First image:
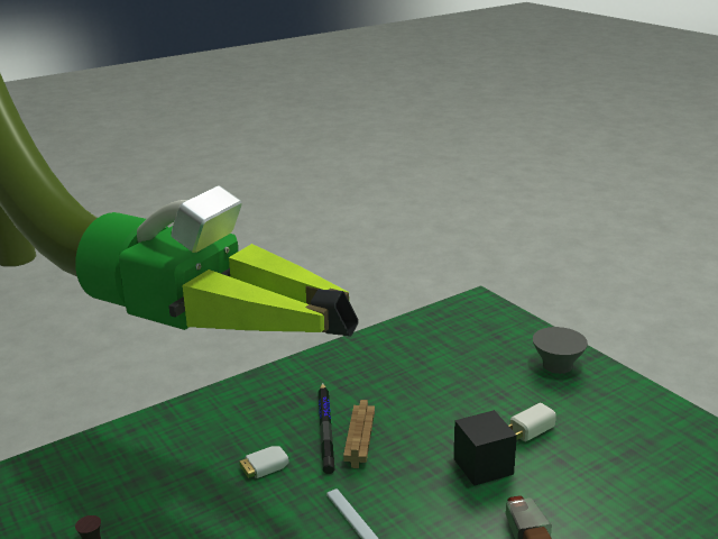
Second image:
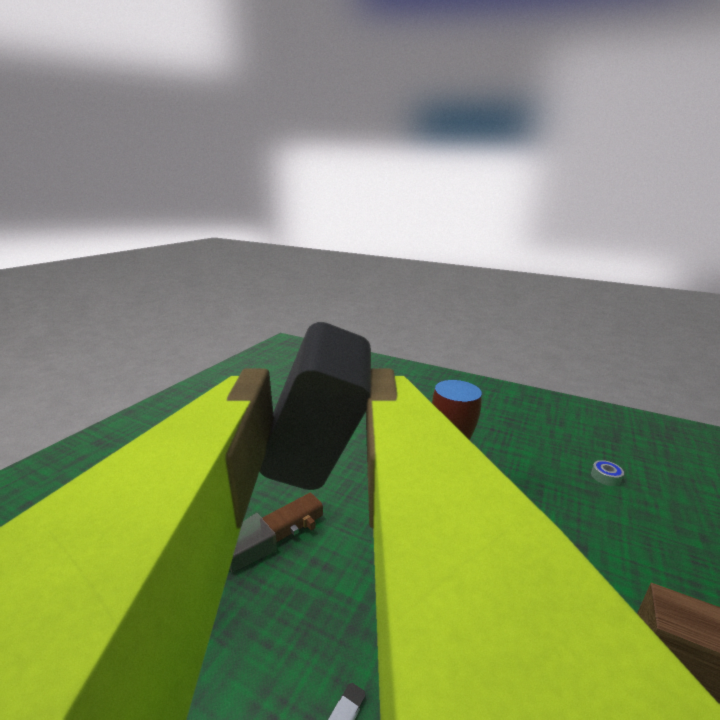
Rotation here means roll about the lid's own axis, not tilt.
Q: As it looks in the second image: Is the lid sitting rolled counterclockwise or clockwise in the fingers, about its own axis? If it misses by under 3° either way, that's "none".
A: Clockwise
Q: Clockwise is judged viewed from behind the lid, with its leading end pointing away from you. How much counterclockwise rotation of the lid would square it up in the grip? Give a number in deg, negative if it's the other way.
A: 23
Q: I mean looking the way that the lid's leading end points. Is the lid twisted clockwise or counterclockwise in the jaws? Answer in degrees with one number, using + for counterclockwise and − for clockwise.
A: -23
